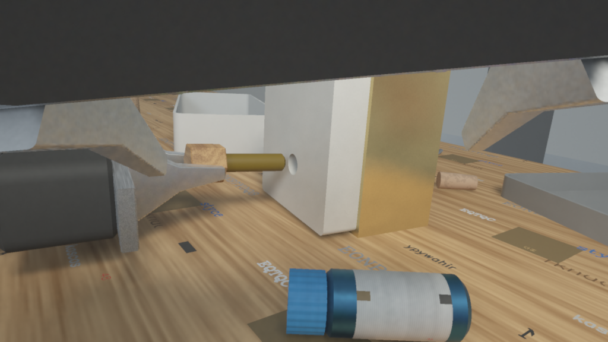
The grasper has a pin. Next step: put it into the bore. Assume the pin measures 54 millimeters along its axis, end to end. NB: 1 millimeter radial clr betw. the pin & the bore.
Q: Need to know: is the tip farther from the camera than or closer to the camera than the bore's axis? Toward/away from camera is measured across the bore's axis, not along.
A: Farther
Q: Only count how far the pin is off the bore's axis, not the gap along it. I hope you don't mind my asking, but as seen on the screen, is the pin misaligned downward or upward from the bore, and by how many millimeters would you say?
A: Upward, 2 mm
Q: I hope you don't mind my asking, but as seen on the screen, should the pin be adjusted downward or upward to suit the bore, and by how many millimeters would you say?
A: Downward, 2 mm
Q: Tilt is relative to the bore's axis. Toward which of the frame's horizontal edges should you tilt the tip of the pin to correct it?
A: Toward the top edge
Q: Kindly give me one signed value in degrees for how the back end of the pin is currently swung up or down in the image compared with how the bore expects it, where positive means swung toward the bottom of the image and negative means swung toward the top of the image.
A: -3°
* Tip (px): [282, 162]
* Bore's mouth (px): [292, 164]
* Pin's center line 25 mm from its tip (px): [241, 162]
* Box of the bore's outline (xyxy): [288, 153, 297, 174]
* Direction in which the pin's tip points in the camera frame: [0.88, -0.02, 0.47]
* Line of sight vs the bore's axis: 64 deg
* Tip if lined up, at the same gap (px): [285, 164]
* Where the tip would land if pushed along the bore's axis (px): [289, 161]
